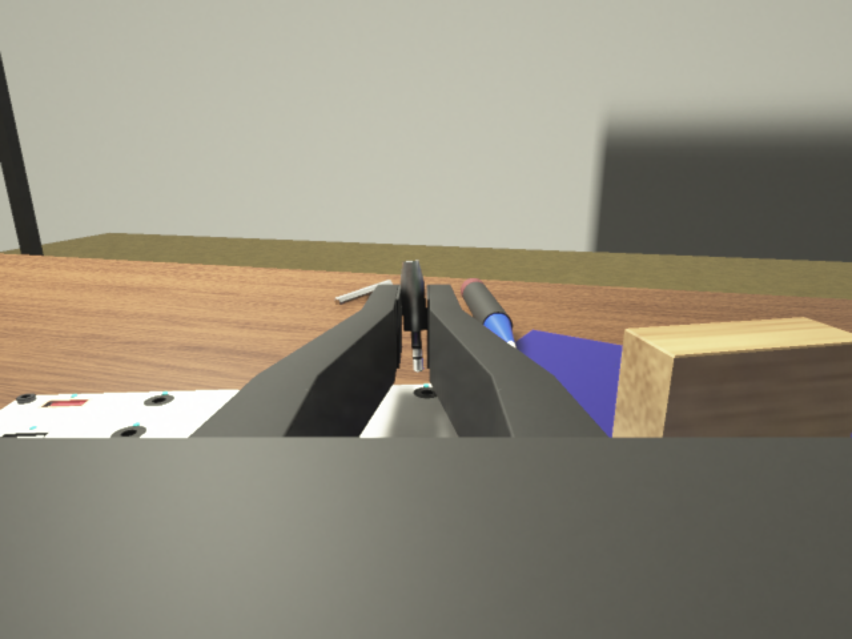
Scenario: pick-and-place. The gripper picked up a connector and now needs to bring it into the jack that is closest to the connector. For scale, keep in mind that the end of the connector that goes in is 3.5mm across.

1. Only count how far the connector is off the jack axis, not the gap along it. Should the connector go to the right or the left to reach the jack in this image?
The right

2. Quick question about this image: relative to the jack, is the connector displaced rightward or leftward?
It's displaced leftward.

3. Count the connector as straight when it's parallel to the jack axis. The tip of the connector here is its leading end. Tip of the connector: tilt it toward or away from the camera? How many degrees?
Away, 9.1°

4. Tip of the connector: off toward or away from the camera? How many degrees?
Toward, 9.1°

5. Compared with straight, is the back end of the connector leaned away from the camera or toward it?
Away from the camera

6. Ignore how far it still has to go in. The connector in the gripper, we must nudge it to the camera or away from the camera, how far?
To the camera, 4.5 mm.

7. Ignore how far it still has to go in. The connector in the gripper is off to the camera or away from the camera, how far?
Away from the camera, 4.5 mm.

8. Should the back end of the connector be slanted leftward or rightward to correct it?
It should be slanted rightward.
